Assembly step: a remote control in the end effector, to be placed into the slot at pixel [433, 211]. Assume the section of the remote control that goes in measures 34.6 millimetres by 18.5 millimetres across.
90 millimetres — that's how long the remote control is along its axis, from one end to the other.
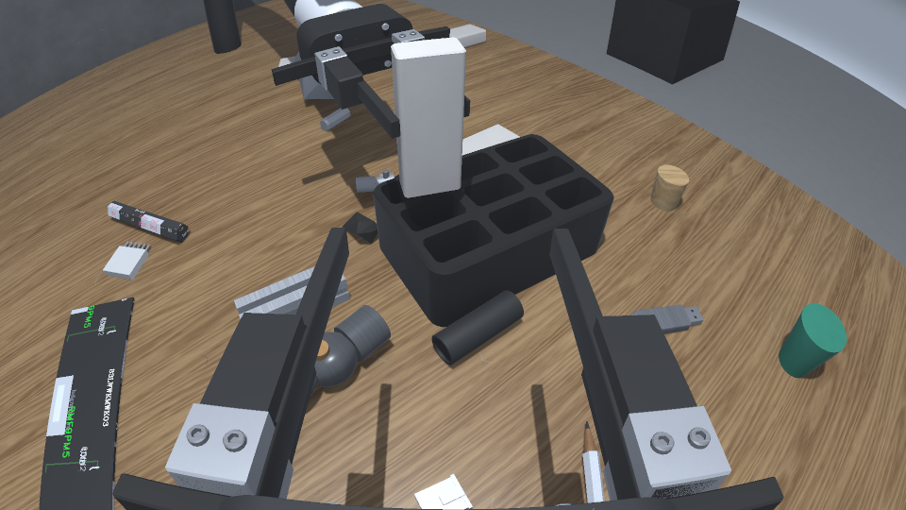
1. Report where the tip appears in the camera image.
(430, 184)
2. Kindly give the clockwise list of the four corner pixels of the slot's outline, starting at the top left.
(397, 212), (450, 192), (469, 211), (414, 233)
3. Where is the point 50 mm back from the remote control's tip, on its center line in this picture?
(428, 114)
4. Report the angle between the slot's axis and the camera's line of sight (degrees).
49 deg
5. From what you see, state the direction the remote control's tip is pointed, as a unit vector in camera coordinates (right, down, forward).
[-0.01, 0.66, 0.75]
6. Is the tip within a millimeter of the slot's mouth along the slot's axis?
No
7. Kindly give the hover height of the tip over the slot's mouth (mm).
10.8 mm
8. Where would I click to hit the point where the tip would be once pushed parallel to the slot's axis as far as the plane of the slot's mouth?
(430, 198)
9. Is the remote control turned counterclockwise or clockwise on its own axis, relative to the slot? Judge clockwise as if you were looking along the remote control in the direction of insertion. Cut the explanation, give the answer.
Clockwise
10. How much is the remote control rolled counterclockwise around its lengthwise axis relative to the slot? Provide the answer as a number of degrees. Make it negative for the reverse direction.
-16
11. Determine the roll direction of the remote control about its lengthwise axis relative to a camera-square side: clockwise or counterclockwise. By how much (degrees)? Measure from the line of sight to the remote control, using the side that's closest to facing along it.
Counterclockwise, 13 deg
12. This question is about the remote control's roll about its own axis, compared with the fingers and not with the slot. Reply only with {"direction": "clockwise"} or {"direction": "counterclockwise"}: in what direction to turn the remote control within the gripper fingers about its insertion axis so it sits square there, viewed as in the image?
{"direction": "counterclockwise"}
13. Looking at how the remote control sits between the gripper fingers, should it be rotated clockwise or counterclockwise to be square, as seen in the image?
Counterclockwise
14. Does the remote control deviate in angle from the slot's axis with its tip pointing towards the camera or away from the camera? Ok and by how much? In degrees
Away, 3 deg
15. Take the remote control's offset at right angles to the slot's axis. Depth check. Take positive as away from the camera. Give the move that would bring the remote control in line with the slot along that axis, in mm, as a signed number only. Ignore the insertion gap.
-12.4
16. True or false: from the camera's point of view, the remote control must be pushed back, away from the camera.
False
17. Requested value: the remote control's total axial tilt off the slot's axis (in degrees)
3 deg
